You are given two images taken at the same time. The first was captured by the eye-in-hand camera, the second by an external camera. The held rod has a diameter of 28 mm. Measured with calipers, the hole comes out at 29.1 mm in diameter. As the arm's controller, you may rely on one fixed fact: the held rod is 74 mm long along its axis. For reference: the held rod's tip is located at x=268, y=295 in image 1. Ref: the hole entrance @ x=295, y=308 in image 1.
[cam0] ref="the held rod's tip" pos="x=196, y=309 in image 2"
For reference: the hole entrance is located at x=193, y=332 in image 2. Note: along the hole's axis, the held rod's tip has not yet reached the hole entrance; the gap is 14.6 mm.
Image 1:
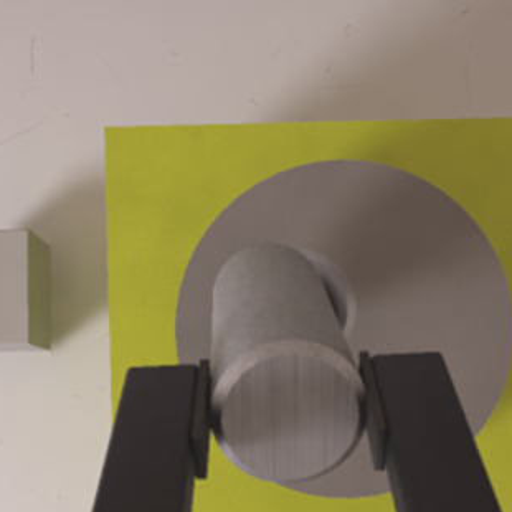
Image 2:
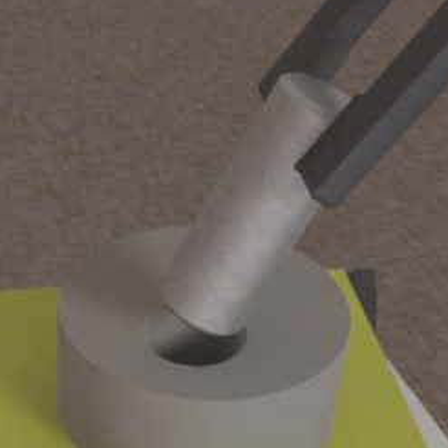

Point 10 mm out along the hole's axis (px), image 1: x=296, y=303
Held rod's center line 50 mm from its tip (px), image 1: x=281, y=367
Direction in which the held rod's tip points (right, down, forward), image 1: [-0.07, -0.40, 0.91]
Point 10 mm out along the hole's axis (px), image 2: x=196, y=307
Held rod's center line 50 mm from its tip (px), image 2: x=282, y=170
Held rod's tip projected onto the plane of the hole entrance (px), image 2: x=193, y=348
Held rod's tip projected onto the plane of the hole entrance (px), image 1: x=267, y=303
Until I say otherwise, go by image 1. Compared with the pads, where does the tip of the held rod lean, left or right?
Left
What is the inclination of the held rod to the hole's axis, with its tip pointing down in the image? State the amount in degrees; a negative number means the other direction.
-25.2
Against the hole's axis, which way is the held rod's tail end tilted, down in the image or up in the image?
Down
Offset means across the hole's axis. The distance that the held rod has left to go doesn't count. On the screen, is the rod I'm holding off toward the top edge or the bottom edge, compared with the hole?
top
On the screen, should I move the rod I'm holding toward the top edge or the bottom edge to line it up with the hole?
bottom
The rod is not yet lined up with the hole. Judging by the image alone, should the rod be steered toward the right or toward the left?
Toward the right
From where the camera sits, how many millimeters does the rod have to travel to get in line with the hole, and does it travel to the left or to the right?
8 mm, to the right
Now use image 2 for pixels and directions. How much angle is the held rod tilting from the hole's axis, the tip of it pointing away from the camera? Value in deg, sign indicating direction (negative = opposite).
-8.7
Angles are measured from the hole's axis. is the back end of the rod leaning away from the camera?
yes
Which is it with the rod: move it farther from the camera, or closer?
Move it farther from the camera, 8 mm.
